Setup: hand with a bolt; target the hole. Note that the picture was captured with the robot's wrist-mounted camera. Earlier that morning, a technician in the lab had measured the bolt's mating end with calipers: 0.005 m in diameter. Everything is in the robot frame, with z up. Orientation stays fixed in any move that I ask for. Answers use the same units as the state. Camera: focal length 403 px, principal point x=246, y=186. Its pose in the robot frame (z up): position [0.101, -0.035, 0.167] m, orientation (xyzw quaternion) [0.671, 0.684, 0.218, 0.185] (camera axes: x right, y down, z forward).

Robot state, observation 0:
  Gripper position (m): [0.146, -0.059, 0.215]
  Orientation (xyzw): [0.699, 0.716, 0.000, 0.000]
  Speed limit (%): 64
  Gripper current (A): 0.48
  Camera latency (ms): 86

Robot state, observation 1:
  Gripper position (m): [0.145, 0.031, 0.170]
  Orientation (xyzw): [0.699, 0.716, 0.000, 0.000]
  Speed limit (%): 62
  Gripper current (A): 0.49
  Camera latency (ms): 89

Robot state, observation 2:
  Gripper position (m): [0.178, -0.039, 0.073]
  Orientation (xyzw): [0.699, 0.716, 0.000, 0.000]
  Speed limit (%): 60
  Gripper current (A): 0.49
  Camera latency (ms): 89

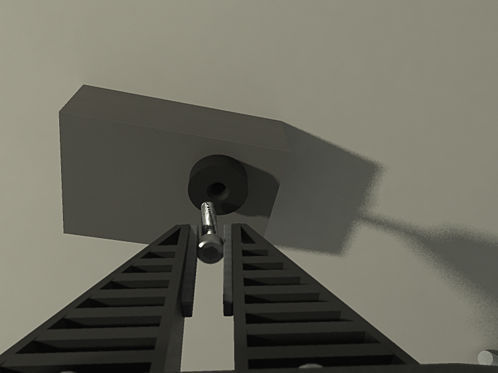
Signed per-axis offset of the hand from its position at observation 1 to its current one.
[0.033, -0.070, -0.097]

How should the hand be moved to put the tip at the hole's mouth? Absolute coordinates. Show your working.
Now at [0.178, -0.039, 0.073]
Move by [-0.004, 0.003, -0.004]
x: 0.178 - 0.004 = 0.174
y: -0.039 + 0.003 = -0.036
z: 0.073 - 0.004 = 0.069
Final answer: [0.174, -0.036, 0.069]

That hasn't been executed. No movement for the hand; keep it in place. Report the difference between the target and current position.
[0.000, 0.000, 0.000]

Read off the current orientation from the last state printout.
[0.699, 0.716, 0.000, 0.000]
